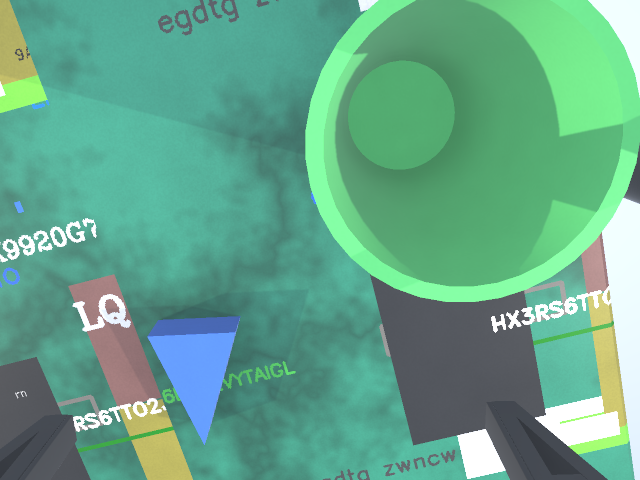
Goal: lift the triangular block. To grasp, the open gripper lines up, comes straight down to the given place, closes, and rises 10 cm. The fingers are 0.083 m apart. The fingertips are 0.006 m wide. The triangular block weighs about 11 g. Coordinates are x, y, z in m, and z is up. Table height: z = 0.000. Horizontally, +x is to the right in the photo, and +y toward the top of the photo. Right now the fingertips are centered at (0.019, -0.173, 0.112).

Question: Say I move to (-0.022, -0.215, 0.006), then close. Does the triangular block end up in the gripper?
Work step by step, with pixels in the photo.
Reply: Open fingertips: (95, 364) and (300, 358)
Their height above the table: 0.006 m
Way in: clear.
The fingers overlap it by 0.009 m from their tips.
Width at the pads: 0.023 m
Once gripped, the pads press on it about 20° from head-on.
Weight: about 11 g
Center of mass: (199, 363), 0.000 m horizontally from the middle of where it's gripped
The pads can hold that.
Answer: Yes.

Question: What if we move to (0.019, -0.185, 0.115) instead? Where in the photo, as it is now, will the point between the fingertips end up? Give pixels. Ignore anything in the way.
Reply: (280, 479)

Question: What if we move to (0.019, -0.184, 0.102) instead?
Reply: (283, 438)

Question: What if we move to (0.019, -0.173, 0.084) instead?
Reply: (287, 355)

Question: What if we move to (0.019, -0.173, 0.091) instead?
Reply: (285, 369)

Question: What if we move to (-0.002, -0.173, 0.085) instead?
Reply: (202, 357)

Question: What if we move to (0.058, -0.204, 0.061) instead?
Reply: (421, 412)

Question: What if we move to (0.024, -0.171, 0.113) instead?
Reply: (304, 413)
